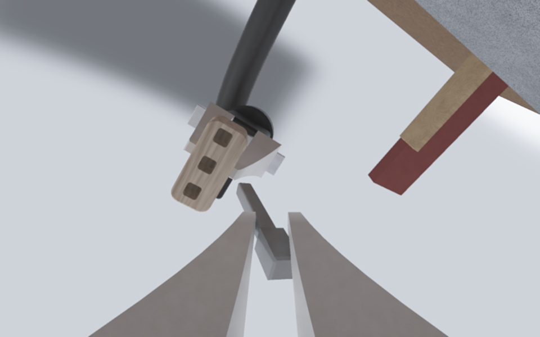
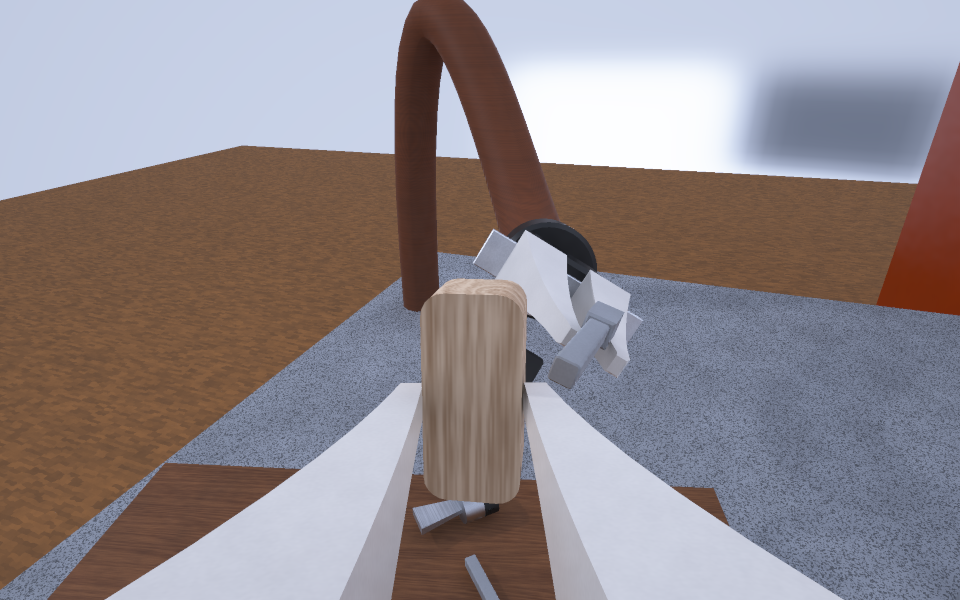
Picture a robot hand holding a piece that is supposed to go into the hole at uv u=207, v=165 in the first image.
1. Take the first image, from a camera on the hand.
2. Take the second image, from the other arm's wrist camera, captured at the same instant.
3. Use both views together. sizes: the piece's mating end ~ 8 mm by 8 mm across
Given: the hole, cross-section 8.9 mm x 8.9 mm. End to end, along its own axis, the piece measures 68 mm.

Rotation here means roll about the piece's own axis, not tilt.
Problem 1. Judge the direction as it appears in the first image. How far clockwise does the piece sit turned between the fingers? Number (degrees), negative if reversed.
+14

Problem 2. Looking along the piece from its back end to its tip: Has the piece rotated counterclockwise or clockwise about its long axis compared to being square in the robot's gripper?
clockwise

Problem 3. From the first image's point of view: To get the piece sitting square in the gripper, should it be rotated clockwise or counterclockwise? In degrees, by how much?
counterclockwise, 14 degrees
